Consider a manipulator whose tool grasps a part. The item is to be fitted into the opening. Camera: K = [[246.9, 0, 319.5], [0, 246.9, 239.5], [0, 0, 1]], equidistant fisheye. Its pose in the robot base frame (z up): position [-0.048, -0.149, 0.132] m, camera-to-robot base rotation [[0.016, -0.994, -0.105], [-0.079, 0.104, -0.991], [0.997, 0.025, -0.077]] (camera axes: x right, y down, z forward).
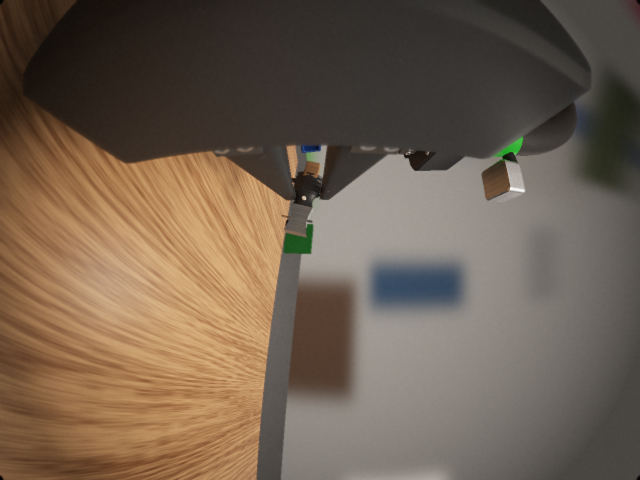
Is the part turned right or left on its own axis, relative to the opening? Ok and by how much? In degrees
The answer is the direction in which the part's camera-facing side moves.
Can't tell exactly from this view: somewhere between 5° left and 29° right. I'd look again from closer, or from another side.
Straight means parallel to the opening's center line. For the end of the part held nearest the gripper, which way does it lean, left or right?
left
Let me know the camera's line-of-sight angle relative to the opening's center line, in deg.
62
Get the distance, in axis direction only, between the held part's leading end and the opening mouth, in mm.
14.0
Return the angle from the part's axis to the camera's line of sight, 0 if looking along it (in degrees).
61
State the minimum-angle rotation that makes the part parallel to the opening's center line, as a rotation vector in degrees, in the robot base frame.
[6, 20, 8]
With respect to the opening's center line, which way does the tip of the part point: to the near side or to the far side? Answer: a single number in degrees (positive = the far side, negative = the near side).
7
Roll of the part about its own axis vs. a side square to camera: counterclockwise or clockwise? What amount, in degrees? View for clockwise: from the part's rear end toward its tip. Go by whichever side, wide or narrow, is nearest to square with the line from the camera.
Hard to tell from this view: probably between 14° clockwise and 20° counterclockwise. I'd look again from closer, or from another side.
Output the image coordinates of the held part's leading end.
(313, 165)
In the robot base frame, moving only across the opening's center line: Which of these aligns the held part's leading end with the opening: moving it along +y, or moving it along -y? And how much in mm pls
1.4 mm +y
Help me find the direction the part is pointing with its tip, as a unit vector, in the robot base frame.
[0.93, -0.33, 0.19]
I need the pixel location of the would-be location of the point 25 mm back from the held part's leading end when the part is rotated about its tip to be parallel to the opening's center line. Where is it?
(318, 197)
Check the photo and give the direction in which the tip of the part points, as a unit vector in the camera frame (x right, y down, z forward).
[0.23, -0.95, 0.22]
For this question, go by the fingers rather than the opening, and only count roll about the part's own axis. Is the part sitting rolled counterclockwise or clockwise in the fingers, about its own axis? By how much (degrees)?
Hard to tell from this view: probably between 10° clockwise and 24° counterclockwise. I'd look again from closer, or from another side.
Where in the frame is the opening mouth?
(311, 147)
